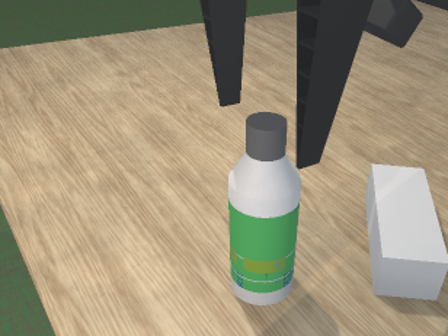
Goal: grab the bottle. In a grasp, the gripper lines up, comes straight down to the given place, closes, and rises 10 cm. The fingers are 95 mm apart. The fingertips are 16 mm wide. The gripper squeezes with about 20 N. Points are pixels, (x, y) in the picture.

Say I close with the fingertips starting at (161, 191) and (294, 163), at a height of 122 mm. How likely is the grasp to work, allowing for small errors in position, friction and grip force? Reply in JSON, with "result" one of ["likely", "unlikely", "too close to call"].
{"result": "too close to call"}
